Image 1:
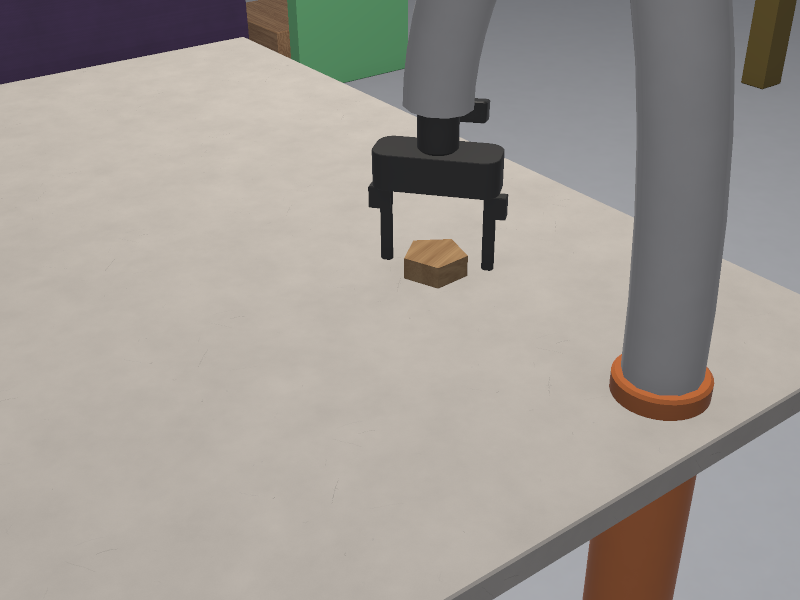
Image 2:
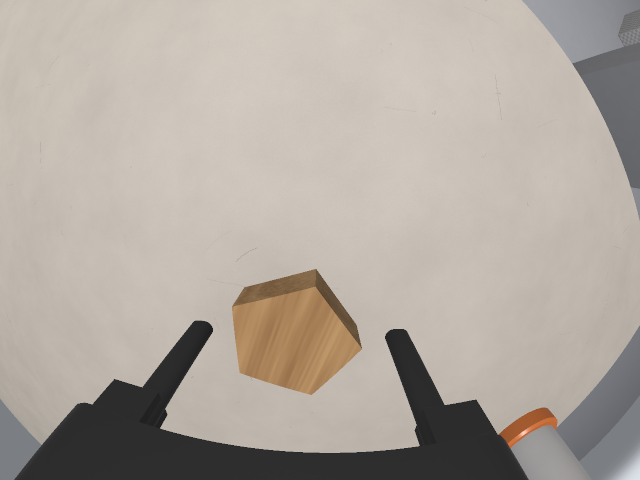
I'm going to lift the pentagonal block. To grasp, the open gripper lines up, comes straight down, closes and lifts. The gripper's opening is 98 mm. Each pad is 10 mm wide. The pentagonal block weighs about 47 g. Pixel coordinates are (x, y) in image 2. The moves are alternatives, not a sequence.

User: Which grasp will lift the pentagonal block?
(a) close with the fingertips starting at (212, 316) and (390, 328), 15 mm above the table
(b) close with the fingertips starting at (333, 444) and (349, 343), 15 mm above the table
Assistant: (a)

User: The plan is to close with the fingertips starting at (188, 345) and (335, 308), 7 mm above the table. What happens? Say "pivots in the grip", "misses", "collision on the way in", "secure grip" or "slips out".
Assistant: collision on the way in

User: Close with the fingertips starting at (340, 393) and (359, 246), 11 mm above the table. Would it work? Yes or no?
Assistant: No

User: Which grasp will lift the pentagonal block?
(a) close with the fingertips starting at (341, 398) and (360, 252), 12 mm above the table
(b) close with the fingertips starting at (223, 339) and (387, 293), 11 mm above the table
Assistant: (b)

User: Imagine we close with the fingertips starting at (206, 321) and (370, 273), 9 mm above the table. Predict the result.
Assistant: It slips out as the fingers close.

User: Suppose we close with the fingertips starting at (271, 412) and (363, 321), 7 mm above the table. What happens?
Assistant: A finger catches its edge, and pushes it aside.
